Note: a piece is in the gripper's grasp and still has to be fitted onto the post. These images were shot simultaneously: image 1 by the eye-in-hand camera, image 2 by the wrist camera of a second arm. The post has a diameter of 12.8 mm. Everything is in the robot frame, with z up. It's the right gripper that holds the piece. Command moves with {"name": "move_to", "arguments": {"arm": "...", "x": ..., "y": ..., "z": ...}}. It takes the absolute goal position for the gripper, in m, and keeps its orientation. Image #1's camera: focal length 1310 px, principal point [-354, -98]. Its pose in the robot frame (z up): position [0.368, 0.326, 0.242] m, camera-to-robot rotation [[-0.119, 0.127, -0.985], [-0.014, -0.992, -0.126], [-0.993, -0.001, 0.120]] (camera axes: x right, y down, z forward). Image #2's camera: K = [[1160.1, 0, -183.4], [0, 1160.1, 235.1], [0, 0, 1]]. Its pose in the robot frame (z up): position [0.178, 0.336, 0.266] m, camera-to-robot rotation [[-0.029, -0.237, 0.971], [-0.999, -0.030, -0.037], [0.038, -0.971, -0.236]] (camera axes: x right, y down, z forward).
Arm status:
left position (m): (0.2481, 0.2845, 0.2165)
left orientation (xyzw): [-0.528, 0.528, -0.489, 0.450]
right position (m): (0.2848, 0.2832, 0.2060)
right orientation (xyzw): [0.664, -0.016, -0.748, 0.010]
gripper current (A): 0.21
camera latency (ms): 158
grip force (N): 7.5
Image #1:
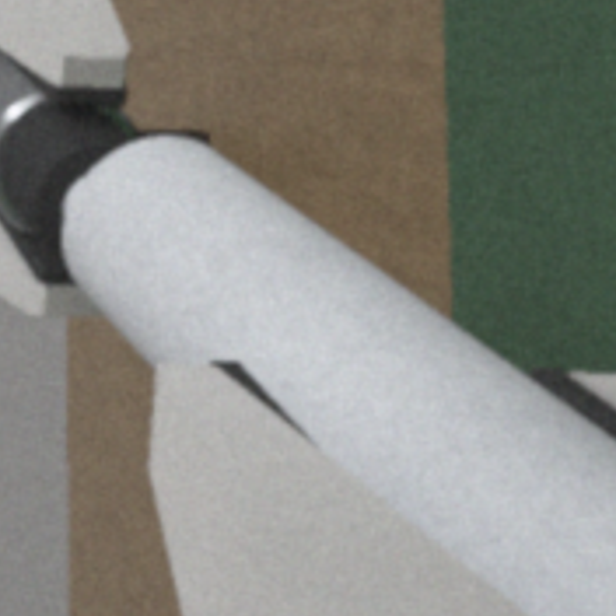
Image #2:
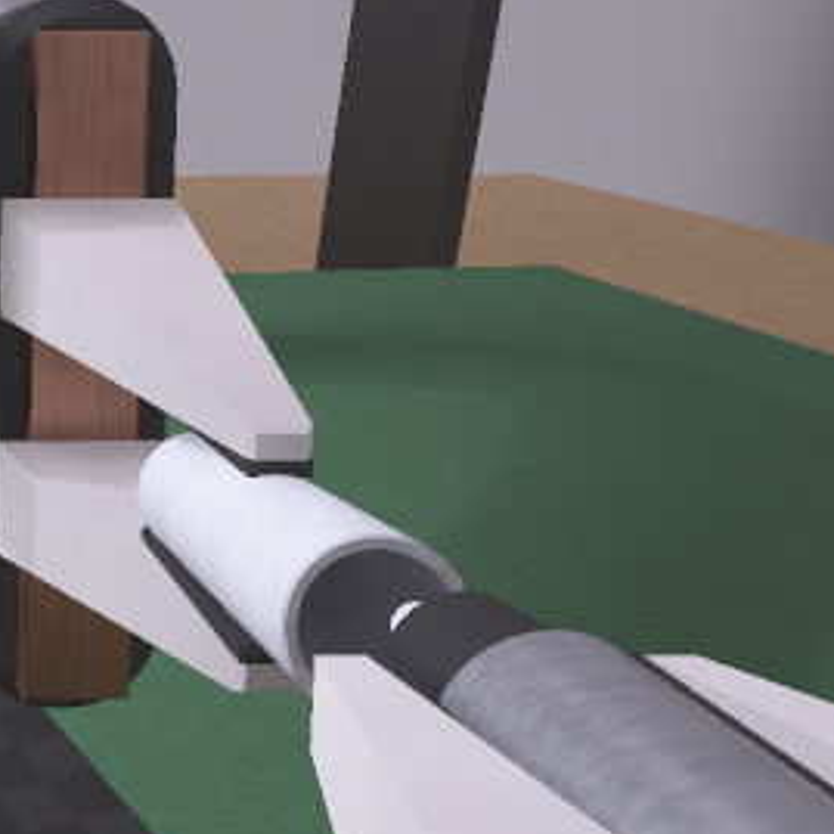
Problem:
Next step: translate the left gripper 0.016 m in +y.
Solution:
{"name": "move_to", "arguments": {"arm": "left", "x": 0.2481, "y": 0.3005, "z": 0.2165}}
